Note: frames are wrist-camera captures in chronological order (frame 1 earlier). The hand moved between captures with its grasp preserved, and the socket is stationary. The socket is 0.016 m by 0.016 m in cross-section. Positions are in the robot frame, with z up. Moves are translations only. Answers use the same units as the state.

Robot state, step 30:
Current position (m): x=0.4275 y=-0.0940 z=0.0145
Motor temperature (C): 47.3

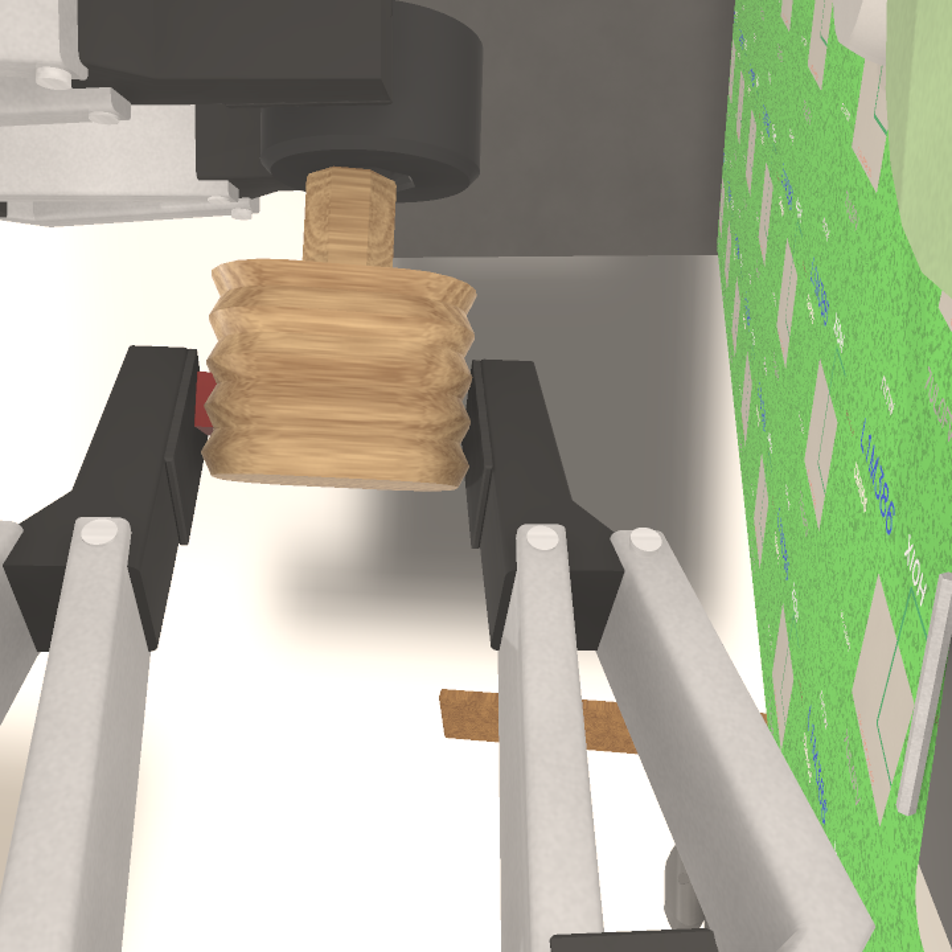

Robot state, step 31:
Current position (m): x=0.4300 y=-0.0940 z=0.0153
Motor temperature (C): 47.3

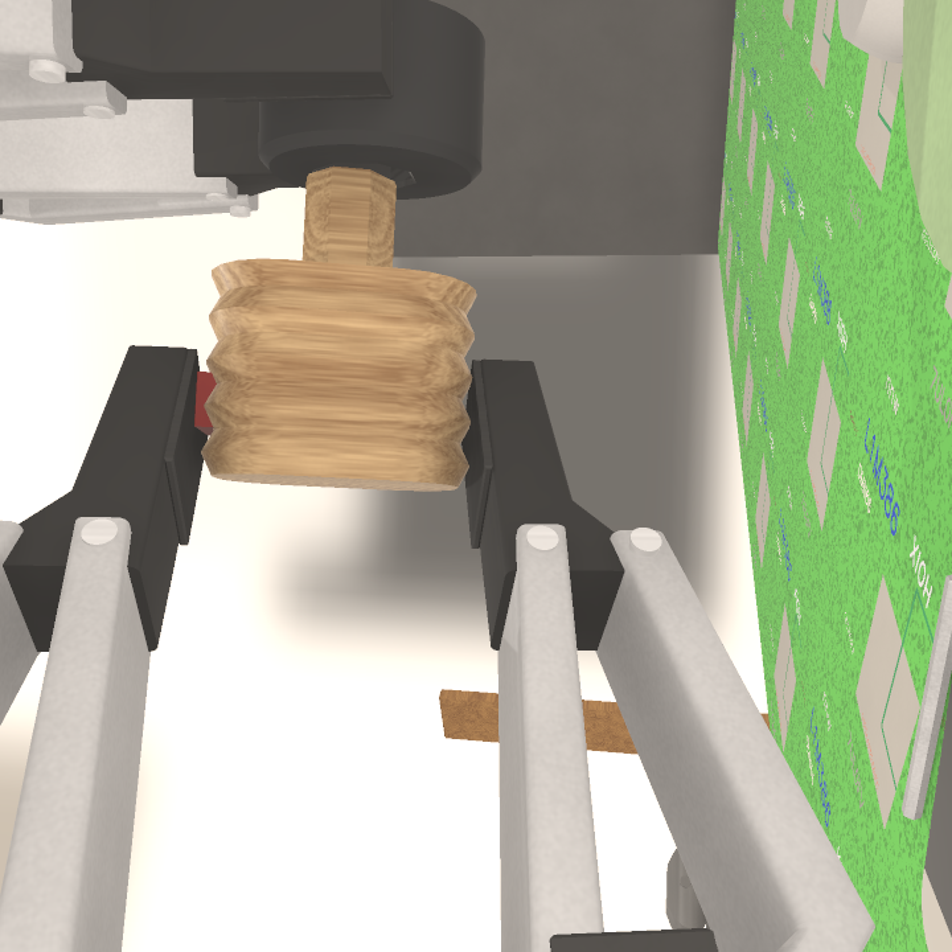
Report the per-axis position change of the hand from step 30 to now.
x=0.0025 y=0.0000 z=0.0008
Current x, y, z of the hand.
x=0.4300 y=-0.0940 z=0.0153
